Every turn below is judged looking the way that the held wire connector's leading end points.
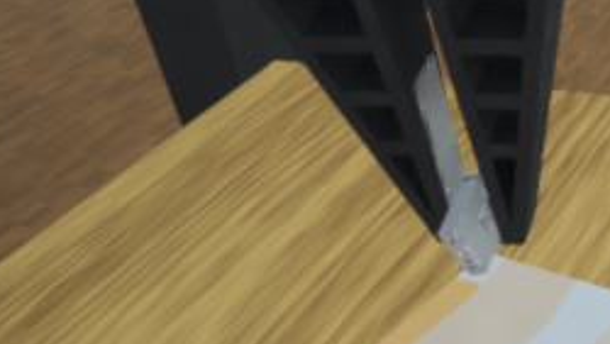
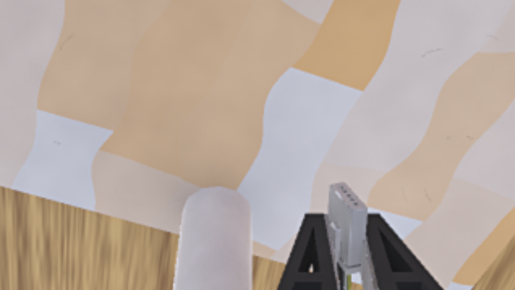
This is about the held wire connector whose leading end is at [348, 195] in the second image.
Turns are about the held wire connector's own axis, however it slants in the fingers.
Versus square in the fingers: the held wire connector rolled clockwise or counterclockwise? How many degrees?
20 degrees clockwise
